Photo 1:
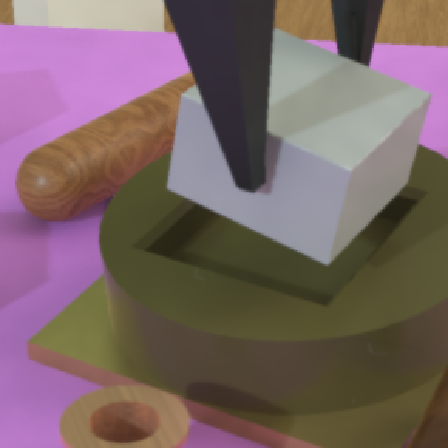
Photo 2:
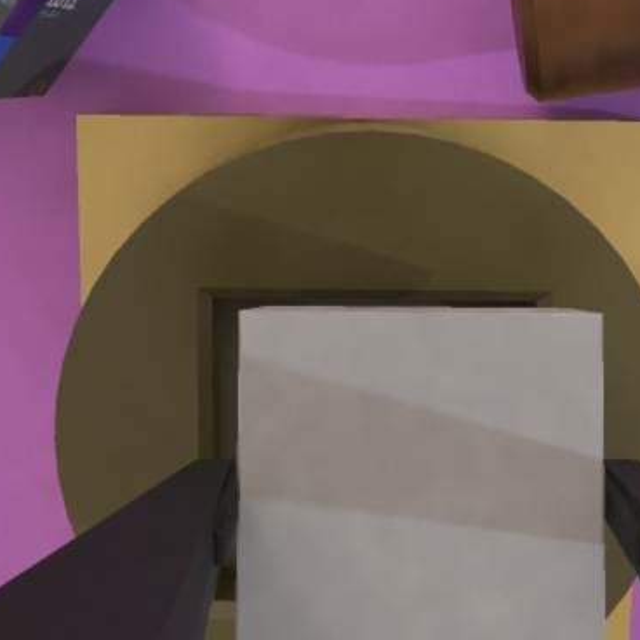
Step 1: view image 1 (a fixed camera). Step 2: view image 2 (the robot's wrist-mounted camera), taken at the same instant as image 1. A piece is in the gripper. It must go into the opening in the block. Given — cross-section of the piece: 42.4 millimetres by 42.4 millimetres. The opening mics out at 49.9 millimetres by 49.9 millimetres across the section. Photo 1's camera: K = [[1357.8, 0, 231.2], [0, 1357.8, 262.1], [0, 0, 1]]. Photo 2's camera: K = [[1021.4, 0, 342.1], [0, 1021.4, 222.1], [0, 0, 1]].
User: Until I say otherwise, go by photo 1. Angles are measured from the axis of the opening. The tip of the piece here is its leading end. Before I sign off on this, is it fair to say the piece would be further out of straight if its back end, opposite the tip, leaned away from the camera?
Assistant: No
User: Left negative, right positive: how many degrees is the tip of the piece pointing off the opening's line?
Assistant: -12°
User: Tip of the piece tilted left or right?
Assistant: Left
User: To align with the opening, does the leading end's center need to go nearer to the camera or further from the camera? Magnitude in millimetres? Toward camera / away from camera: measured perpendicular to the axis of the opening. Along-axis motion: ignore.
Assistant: 8 mm further
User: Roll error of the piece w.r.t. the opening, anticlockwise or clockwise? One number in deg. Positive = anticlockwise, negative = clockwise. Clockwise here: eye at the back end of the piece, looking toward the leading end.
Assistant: 1
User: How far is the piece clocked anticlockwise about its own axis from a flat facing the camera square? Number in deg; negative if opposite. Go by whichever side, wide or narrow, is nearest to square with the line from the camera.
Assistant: -22
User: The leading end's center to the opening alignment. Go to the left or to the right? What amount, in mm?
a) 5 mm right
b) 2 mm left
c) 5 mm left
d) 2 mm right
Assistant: b
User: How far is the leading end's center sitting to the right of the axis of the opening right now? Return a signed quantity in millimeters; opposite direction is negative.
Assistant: 2
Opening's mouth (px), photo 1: (282, 218)
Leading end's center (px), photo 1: (289, 187)
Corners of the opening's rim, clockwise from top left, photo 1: (142, 244), (247, 150), (418, 193), (324, 299)
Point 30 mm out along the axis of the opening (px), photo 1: (277, 111)
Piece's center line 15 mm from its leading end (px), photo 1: (301, 133)
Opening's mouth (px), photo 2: (372, 459)
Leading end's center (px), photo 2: (416, 458)
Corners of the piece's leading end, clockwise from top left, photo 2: (268, 305), (568, 308), (570, 615), (265, 607)
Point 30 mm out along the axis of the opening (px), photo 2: (378, 549)
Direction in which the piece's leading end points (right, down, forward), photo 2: [0.06, 0.06, 1.00]
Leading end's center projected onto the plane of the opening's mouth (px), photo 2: (410, 423)
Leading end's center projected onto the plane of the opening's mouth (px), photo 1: (292, 236)
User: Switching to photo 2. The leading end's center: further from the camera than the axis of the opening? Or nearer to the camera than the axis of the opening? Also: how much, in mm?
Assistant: 5 mm nearer
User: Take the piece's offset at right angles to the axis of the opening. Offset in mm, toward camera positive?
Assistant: 5 mm
